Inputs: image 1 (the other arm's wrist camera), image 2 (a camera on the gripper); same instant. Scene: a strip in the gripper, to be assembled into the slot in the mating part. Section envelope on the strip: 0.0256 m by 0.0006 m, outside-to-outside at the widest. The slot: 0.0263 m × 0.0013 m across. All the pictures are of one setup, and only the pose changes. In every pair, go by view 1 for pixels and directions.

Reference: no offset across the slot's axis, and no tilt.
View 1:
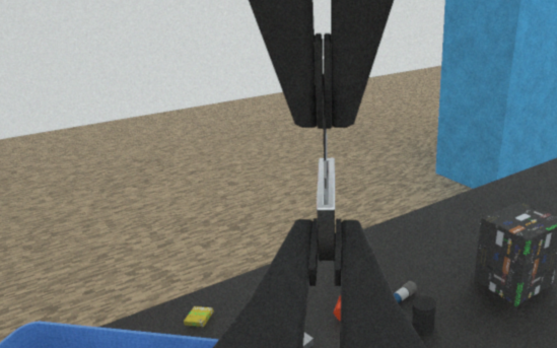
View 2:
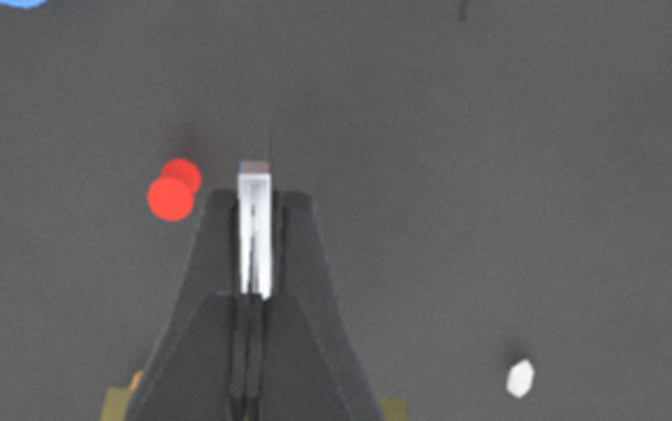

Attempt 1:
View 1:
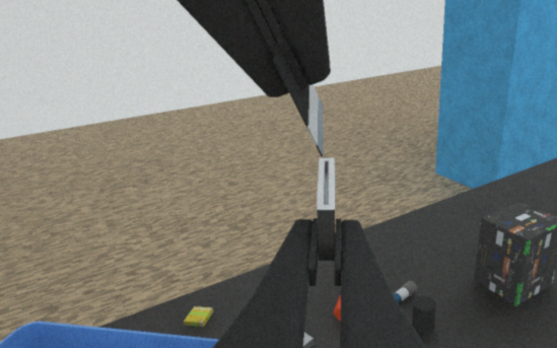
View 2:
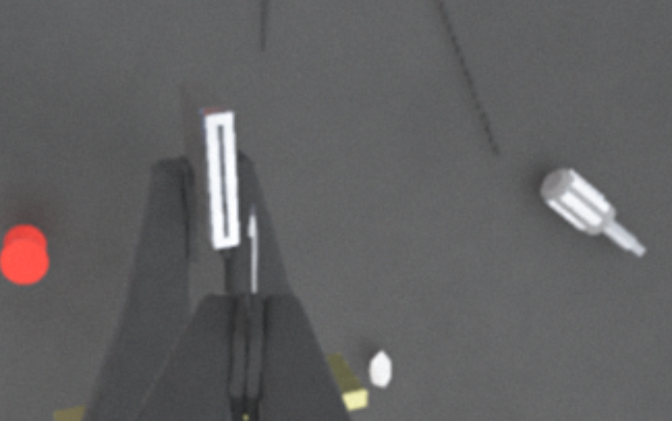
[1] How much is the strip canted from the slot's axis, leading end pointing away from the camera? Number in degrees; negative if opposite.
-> 7
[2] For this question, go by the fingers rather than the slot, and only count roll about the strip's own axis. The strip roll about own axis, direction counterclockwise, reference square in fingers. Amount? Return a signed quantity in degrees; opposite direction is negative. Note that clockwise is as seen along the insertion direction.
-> 0
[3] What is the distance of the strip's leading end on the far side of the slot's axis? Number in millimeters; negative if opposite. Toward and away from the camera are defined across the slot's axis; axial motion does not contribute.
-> -6.1
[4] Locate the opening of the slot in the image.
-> (326, 180)
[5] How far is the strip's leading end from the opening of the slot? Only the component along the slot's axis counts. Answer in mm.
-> 22.3 mm

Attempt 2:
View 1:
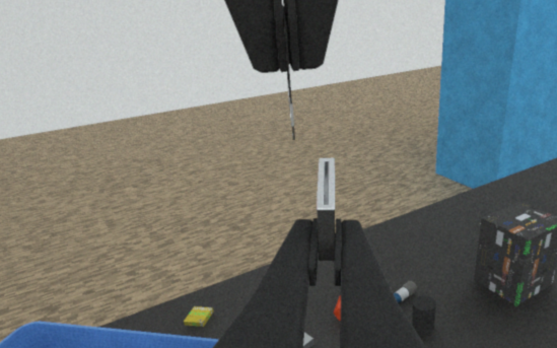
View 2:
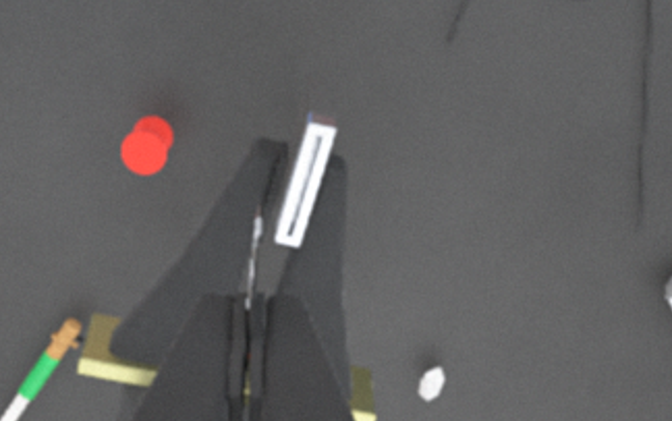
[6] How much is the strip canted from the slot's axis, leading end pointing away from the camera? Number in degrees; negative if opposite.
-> -3
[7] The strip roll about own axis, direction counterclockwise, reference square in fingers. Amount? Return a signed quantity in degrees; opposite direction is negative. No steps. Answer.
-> -6
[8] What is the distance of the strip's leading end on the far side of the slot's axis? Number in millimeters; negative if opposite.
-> -3.3
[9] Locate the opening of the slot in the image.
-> (326, 180)
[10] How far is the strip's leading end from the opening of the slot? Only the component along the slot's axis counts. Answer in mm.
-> 24.0 mm

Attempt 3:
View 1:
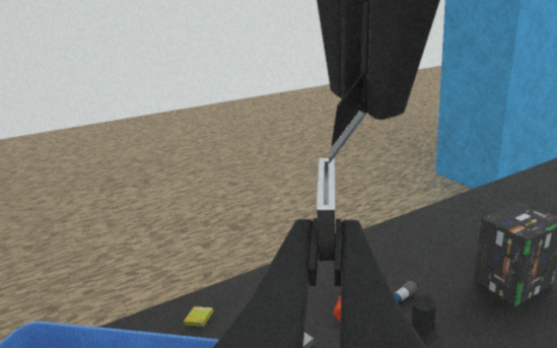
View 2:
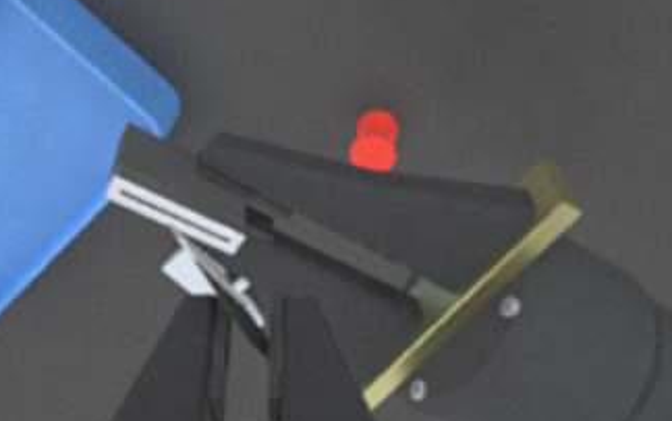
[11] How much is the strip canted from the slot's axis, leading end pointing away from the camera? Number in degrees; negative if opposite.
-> 32
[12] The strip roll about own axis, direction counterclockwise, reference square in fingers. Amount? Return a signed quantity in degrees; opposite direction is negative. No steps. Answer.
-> 23
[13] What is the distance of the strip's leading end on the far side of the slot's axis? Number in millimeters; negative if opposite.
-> -2.3
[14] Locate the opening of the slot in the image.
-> (326, 180)
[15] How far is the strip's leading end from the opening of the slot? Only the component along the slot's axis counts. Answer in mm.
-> 19.5 mm

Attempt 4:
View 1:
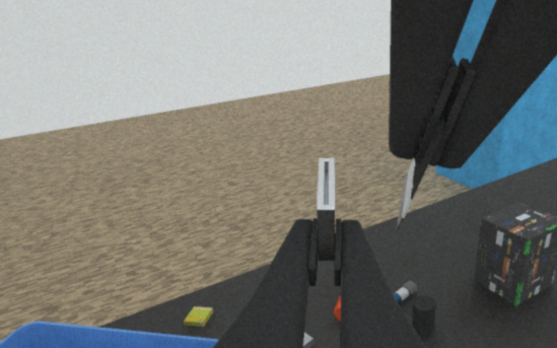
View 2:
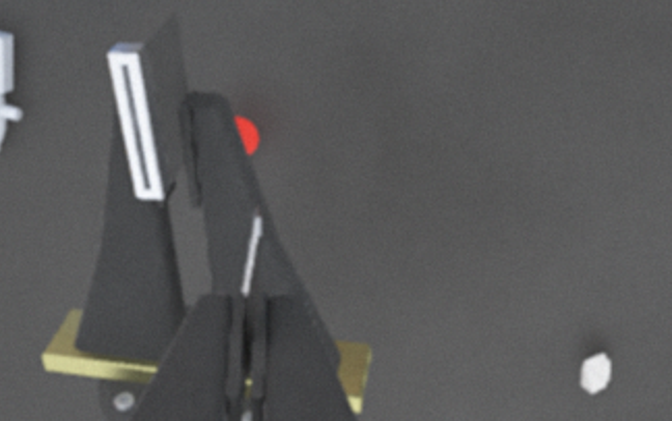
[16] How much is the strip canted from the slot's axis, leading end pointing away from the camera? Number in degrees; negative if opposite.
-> -2
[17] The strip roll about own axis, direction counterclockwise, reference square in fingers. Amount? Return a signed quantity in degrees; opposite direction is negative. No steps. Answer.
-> -9
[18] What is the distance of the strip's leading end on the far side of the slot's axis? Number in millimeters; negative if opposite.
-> -21.4
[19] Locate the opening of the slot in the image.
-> (326, 180)
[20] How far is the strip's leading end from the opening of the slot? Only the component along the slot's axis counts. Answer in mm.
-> 7.8 mm
